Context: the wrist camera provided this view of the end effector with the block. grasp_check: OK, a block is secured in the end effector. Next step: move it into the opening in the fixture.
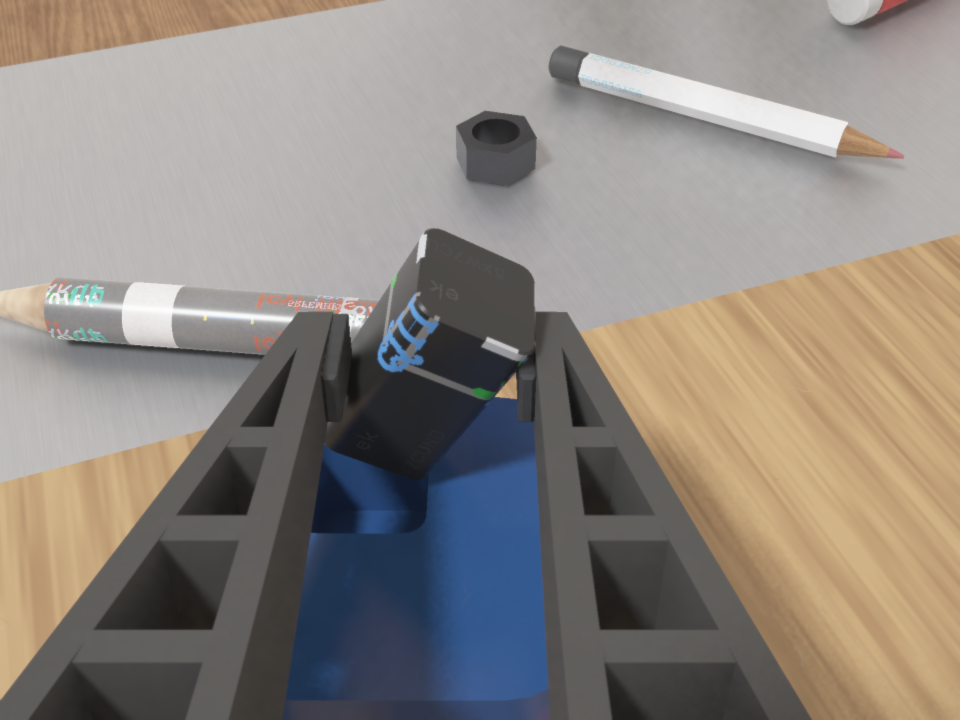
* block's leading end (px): (379, 421)
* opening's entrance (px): (365, 486)
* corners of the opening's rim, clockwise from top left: (310, 443), (430, 443), (425, 533), (293, 533)
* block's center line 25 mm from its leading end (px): (462, 312)
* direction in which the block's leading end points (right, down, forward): [-0.48, 0.59, 0.65]
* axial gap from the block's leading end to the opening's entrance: 6.7 mm
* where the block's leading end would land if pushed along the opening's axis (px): (382, 456)
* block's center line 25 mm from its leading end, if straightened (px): (367, 274)
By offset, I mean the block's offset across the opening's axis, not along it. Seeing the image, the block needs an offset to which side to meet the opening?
The left
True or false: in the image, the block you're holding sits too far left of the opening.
False
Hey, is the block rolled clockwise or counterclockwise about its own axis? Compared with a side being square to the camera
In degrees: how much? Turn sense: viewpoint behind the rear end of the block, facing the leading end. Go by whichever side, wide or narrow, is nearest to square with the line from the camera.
counterclockwise, 22°
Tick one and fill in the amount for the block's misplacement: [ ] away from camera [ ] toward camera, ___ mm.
Away from camera, 5.8 mm
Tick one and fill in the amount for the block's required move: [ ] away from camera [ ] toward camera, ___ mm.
Toward camera, 5.8 mm
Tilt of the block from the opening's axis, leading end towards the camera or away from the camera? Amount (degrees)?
away, 14°
